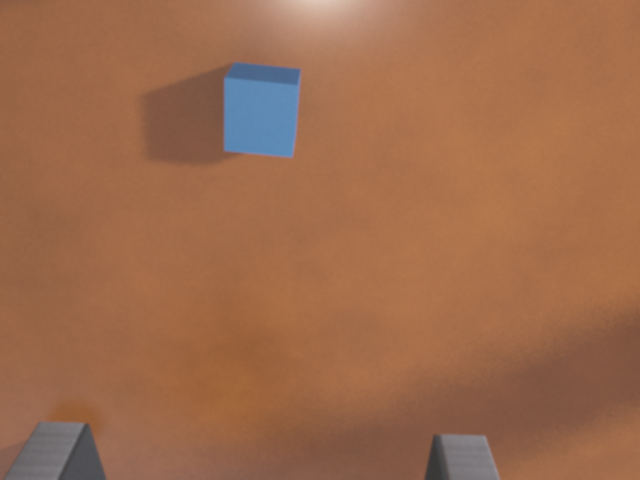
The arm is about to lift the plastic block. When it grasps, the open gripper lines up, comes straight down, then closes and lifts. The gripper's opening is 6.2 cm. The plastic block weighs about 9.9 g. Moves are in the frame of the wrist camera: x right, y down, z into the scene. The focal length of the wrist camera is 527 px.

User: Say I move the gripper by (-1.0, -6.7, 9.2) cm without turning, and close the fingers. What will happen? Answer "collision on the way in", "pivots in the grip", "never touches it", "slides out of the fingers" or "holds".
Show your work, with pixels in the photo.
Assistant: Open fingertips: (176, 169) and (346, 174)
Their height above the table: 0.8 cm
Way in: clear.
Between the pads: nothing. They close 0.2 cm to the side of it.
Answer: never touches it

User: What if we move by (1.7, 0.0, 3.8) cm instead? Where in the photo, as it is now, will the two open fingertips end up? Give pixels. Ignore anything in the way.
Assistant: (227, 396) and (463, 403)

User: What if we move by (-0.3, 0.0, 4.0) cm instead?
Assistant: (151, 394) and (385, 402)
